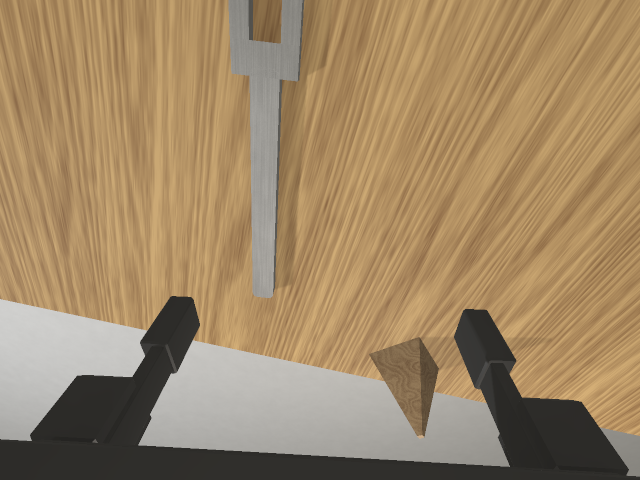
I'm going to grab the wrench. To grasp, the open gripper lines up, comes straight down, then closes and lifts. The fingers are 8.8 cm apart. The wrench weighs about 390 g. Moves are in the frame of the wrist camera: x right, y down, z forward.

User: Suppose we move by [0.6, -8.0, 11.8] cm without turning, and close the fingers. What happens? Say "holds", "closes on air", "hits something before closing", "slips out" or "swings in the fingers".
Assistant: hits something before closing

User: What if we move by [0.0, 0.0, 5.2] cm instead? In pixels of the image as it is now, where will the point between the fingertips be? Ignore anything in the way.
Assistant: [324, 291]

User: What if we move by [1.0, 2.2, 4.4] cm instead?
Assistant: [345, 339]

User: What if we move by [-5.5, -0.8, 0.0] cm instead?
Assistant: [162, 292]

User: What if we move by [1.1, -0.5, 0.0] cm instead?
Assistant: [360, 301]
